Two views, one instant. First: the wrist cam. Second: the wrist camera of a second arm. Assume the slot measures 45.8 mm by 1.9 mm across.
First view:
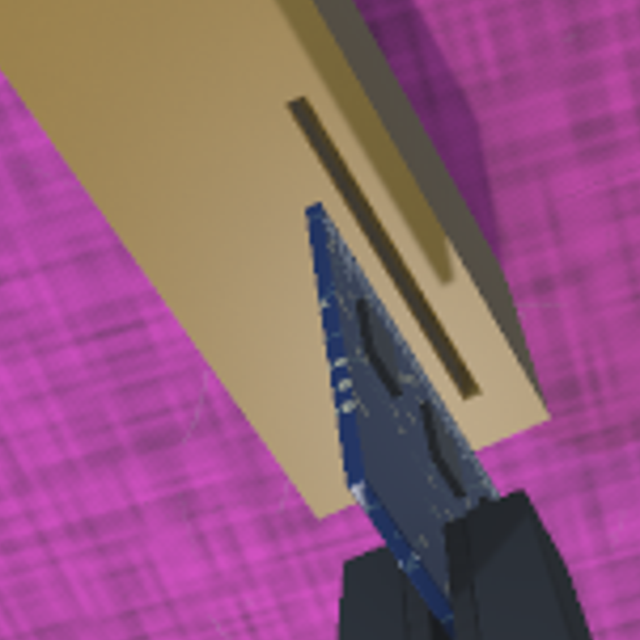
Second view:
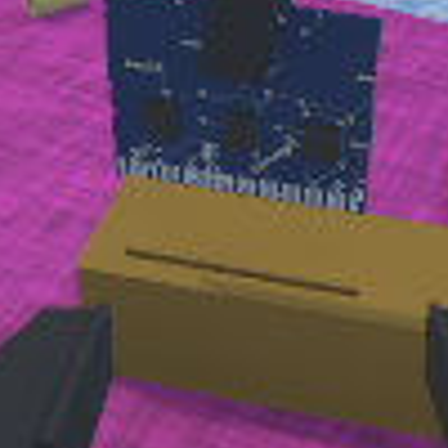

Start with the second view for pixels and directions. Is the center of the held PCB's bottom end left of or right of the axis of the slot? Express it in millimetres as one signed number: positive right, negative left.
0

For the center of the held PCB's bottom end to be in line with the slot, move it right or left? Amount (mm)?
0 mm
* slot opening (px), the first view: [390, 257]
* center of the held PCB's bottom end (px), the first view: [413, 366]
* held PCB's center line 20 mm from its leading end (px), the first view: [443, 506]
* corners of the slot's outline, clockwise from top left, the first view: [288, 105], [304, 97], [480, 392], [465, 398]
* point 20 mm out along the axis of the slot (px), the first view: [415, 373]
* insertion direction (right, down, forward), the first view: [-0.11, -0.51, 0.85]
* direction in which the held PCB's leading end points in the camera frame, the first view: [-0.11, -0.51, 0.85]
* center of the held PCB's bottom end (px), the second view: [238, 191]
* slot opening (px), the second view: [238, 271]
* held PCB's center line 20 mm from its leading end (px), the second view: [238, 96]
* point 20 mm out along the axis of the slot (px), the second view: [238, 186]
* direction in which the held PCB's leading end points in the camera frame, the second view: [-0.02, 0.75, 0.66]
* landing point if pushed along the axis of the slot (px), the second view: [238, 271]
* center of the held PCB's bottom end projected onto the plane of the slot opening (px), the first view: [389, 258]

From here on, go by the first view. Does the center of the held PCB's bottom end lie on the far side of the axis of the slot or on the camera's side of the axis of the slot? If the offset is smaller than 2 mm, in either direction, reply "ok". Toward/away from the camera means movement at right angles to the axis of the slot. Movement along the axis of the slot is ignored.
ok
